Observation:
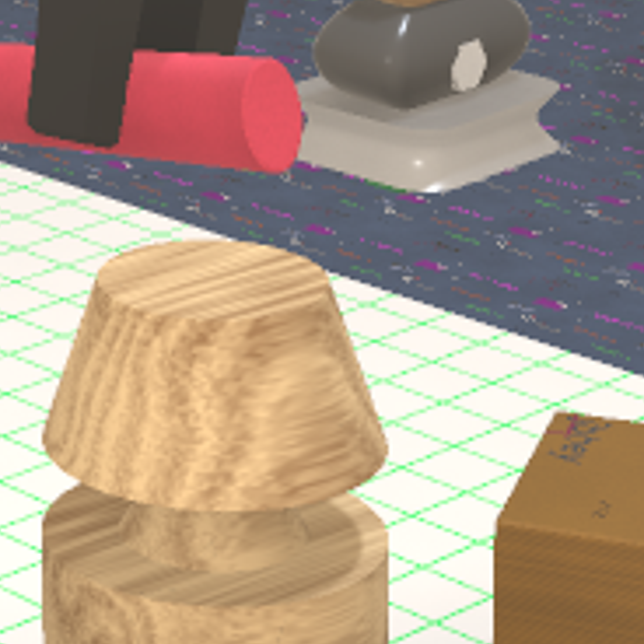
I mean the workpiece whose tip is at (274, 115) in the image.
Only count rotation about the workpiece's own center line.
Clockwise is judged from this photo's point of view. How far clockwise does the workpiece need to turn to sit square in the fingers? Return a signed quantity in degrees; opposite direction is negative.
+16.5
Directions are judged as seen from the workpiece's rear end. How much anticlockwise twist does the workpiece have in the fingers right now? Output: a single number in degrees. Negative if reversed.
-16.5
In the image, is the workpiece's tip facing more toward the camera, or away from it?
toward
